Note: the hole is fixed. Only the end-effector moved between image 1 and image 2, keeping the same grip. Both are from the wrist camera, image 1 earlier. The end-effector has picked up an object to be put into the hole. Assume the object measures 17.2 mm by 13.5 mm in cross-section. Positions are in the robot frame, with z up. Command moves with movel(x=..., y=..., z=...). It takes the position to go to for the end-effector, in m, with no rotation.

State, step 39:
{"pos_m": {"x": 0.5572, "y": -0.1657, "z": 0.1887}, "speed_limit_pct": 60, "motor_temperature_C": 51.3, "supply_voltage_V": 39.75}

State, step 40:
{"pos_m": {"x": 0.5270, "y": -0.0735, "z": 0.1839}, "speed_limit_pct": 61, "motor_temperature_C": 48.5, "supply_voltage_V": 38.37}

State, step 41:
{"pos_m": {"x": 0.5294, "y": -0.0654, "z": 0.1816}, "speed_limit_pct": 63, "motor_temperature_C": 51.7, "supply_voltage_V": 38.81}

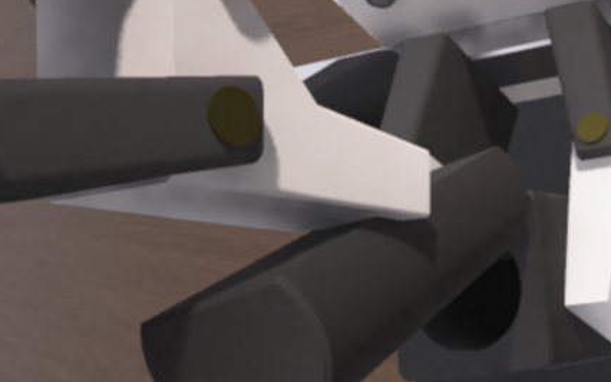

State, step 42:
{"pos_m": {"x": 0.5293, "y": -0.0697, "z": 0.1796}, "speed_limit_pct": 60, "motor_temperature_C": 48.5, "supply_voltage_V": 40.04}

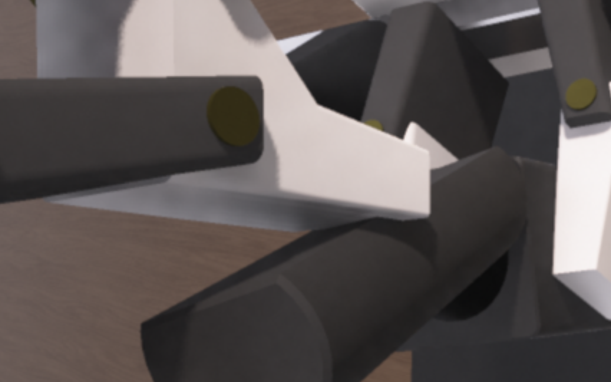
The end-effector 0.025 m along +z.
movel(x=0.5293, y=-0.0697, z=0.2046)
